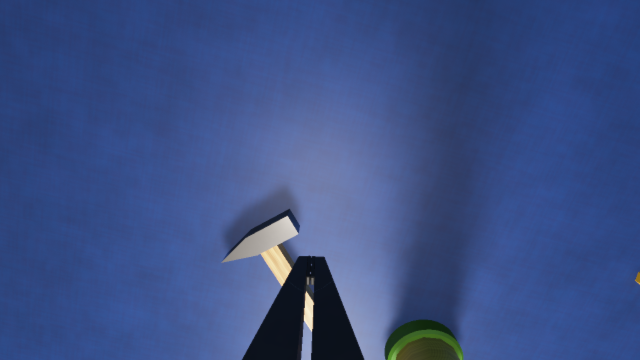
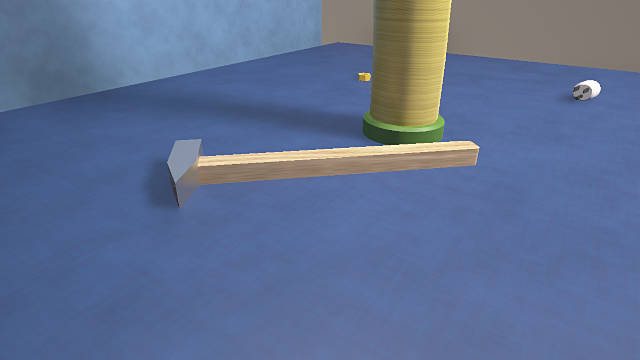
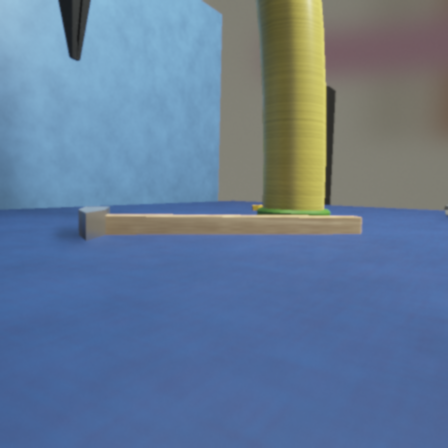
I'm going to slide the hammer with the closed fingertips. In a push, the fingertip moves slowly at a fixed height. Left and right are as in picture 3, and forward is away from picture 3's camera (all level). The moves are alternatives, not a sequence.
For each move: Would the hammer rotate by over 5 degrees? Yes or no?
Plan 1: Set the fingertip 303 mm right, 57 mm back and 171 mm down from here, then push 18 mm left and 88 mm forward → Yes
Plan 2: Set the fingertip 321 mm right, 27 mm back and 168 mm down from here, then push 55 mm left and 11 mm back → No
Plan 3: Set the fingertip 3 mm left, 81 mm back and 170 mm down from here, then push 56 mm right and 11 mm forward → No
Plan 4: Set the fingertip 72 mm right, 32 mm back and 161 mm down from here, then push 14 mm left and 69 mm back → Yes
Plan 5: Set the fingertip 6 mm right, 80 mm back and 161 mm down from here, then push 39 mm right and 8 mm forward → No
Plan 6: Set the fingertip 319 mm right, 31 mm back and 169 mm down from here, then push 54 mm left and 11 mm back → No
